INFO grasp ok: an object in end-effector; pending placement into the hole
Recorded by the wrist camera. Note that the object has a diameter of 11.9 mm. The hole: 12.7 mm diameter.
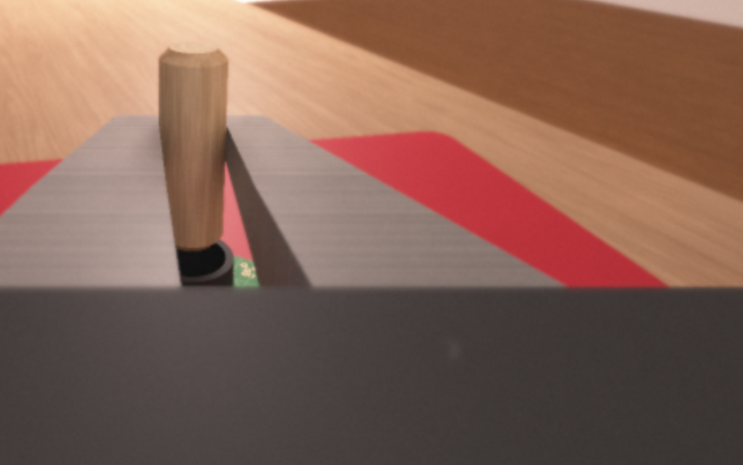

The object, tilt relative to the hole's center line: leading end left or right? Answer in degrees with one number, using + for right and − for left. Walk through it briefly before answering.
Leading end at [190, 238]
30 mm back along its center line: [193, 81]
If it were straight, that would be at [186, 82]
The difference has a component of 6.4 px right
At about 5.8 px/mm, that's 6.4 / 5.8 = 1.1 mm
Its rear end leans asin(1.1 / 30) = 2° that way, so its leading end points left
=> -2
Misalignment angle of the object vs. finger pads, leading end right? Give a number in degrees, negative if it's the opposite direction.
0
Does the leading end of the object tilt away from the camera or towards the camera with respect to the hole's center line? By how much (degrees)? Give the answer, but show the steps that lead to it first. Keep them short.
If it were straight, the object would be seen about 58° from end-on
It's seen about 59° from end-on
Its rear end leans 59 - 58 = 1° away from the camera, so its leading end points towards the camera
=> 1° towards
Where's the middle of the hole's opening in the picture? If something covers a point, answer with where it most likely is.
[191, 255]
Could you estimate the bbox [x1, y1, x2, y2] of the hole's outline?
[156, 236, 226, 276]
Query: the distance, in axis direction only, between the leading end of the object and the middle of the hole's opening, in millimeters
2.9
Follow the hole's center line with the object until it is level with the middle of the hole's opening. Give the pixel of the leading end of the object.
[190, 253]
